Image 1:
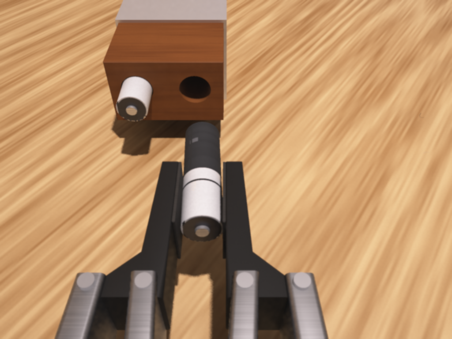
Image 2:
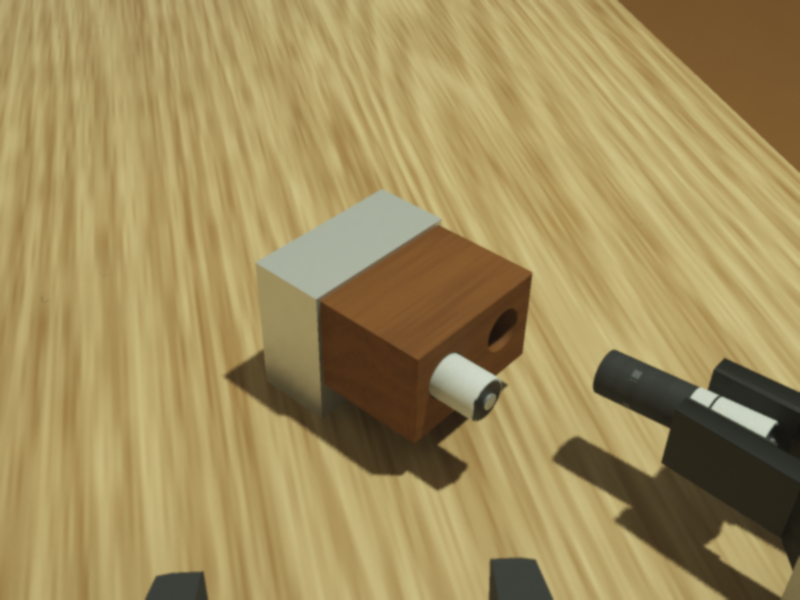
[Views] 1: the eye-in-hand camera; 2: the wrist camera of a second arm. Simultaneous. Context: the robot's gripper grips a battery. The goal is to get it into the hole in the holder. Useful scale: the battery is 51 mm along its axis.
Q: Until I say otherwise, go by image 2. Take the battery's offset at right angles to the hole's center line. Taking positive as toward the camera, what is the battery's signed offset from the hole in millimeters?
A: -3.1 mm
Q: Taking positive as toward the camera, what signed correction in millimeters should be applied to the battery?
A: +3.1 mm
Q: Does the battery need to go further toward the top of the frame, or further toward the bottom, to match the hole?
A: Further toward the bottom
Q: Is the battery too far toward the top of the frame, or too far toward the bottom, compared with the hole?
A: Too far toward the top
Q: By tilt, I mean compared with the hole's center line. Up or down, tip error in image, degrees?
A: Down 4°
